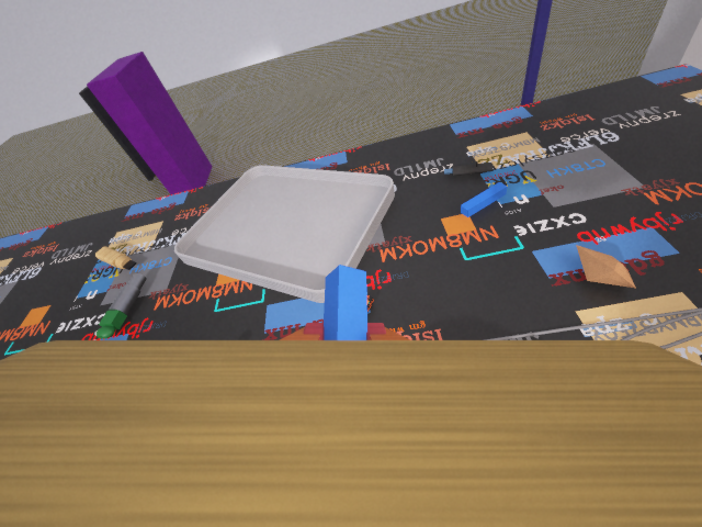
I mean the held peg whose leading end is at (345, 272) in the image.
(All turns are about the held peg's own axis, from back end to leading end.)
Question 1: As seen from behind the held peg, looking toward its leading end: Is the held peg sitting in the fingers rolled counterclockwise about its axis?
no
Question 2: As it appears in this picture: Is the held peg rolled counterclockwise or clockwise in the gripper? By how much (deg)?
clockwise, 28 deg
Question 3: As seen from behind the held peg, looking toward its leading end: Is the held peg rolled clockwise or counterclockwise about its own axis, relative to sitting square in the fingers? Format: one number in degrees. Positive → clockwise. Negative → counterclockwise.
28
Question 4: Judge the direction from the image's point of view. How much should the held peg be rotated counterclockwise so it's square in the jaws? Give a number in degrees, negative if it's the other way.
28
